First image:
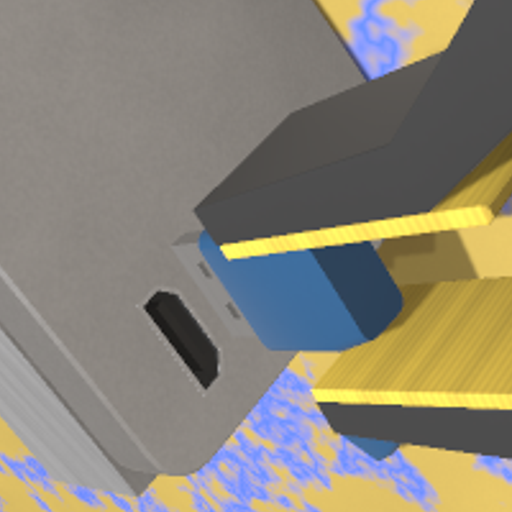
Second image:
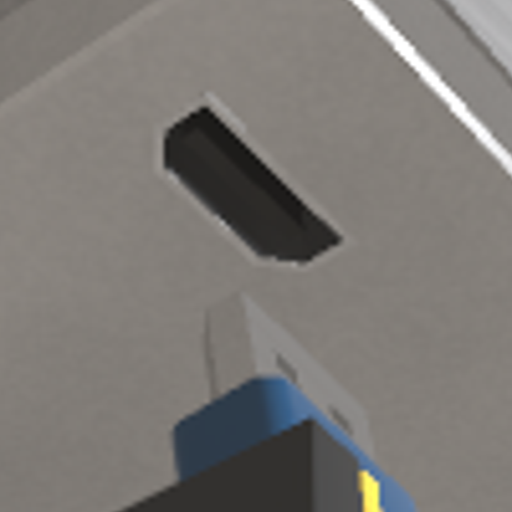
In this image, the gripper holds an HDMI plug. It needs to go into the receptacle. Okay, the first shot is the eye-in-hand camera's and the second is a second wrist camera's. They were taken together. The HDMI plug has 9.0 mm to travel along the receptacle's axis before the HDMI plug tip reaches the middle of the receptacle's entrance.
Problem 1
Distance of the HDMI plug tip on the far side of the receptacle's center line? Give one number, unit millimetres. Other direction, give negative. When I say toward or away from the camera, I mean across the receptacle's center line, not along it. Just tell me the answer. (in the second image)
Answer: 6.8
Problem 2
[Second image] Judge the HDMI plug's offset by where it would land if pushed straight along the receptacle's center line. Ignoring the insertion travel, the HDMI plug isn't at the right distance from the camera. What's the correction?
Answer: Bring it closer to the camera.
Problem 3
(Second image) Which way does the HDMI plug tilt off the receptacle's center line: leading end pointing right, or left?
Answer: left
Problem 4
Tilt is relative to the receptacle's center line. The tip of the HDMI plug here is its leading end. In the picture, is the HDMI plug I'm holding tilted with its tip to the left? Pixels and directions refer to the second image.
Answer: Yes
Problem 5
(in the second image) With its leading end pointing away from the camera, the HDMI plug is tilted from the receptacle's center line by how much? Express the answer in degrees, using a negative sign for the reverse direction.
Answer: 1.1
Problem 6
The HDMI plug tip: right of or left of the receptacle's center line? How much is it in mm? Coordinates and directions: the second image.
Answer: 1.5 mm right
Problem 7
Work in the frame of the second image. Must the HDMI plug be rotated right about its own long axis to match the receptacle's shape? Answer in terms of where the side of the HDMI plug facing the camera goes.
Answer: no
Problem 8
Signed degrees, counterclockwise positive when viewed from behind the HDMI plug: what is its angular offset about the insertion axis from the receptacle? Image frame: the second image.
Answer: -2.6
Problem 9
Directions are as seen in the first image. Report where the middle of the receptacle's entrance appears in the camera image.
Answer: [186, 336]
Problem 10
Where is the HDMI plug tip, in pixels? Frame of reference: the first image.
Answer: [212, 280]
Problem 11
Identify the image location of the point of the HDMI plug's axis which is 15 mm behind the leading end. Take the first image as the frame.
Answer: [282, 275]
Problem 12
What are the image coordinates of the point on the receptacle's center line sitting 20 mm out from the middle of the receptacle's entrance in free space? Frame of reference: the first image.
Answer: [285, 332]
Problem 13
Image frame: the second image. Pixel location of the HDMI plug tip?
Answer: [275, 365]
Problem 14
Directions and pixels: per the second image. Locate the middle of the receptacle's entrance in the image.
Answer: [244, 193]
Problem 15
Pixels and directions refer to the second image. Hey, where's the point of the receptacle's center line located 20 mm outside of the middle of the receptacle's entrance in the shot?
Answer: [253, 418]
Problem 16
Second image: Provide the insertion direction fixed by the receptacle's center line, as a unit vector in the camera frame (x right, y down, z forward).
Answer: [-0.03, -0.62, 0.78]
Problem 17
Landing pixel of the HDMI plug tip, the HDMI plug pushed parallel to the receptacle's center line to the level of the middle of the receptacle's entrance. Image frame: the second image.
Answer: [270, 270]
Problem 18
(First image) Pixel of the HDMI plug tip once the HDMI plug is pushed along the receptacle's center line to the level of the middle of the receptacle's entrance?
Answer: [171, 285]
